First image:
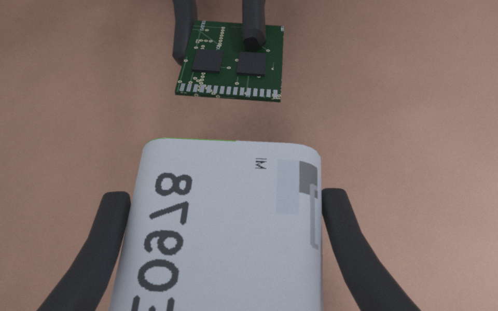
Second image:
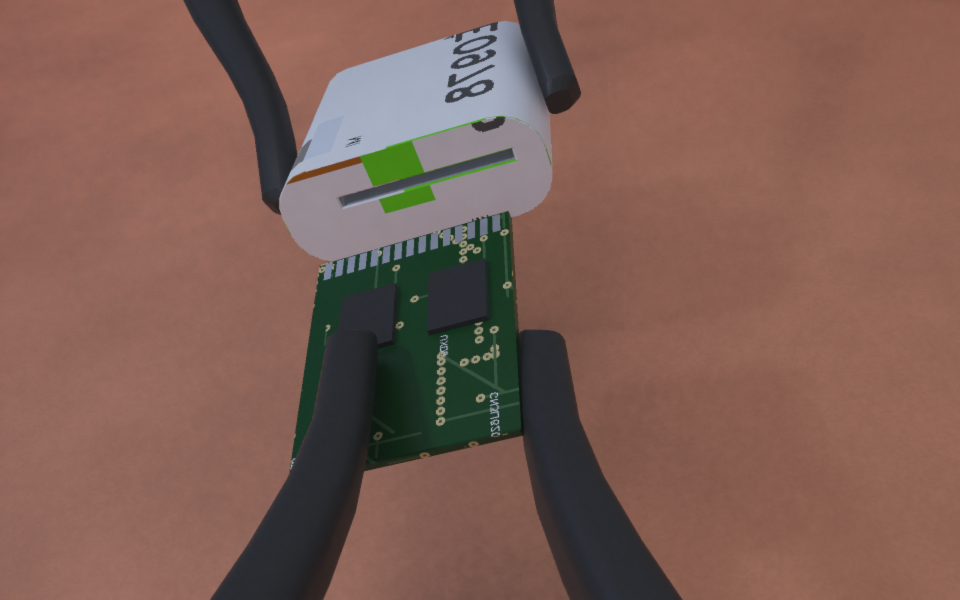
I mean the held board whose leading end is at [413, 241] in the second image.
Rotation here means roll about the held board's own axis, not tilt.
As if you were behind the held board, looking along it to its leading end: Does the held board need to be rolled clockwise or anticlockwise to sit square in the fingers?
clockwise
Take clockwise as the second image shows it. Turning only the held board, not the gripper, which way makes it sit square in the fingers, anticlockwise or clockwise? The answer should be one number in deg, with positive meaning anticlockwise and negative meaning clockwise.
-22
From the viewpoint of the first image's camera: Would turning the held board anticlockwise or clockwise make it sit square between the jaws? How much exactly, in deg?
anticlockwise, 22°
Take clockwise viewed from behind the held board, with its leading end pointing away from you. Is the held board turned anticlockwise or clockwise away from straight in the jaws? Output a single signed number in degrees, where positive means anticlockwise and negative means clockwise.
22
